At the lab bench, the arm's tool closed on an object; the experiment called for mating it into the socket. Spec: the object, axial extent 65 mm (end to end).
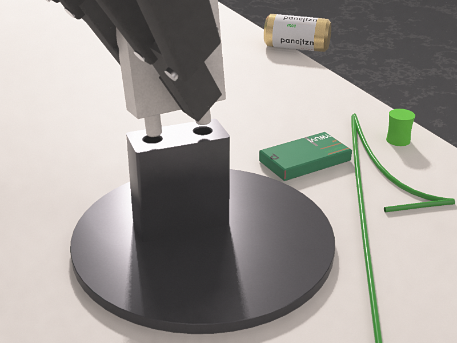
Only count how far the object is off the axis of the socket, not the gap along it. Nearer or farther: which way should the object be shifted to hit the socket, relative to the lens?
Farther
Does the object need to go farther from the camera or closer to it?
Farther from the camera, by 3 mm.
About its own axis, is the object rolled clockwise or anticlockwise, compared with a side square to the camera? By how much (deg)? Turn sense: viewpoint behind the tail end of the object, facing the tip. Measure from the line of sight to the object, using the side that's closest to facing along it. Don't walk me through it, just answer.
20° anticlockwise
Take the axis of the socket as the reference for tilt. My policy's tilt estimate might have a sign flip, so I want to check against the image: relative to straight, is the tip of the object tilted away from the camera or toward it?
The tip is tilted toward the camera.
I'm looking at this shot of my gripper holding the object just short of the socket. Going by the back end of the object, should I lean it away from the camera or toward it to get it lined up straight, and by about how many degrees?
Toward the camera, 7°
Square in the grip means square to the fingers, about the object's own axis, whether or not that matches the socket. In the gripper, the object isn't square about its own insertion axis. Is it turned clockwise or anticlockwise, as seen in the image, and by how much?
clockwise, 20°
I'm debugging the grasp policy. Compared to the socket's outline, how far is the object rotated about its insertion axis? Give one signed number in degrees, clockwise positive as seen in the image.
-6°
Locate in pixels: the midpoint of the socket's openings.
(177, 134)
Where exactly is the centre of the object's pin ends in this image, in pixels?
(179, 128)
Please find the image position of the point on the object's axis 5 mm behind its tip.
(178, 116)
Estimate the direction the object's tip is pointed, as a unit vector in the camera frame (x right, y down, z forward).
[0.08, 0.92, 0.39]
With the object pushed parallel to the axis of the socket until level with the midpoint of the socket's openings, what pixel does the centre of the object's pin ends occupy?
(179, 138)
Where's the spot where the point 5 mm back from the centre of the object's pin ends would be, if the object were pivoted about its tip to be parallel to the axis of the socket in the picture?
(178, 117)
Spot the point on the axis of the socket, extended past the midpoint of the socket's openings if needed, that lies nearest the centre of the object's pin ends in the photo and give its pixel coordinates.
(177, 125)
